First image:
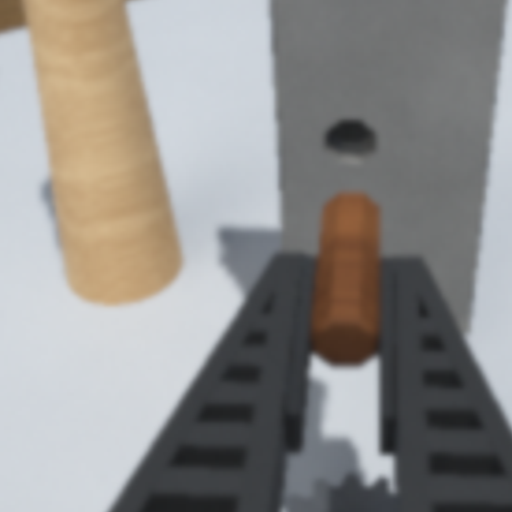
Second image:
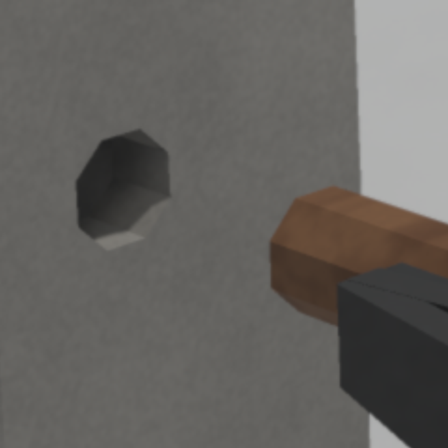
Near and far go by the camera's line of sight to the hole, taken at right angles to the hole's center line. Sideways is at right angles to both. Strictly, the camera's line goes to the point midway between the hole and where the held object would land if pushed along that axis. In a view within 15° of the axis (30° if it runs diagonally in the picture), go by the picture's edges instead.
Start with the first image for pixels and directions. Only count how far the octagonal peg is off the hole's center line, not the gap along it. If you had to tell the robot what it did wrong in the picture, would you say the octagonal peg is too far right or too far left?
I'd say it's too far right.

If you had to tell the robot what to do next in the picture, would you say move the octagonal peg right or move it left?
I'd say move it left.
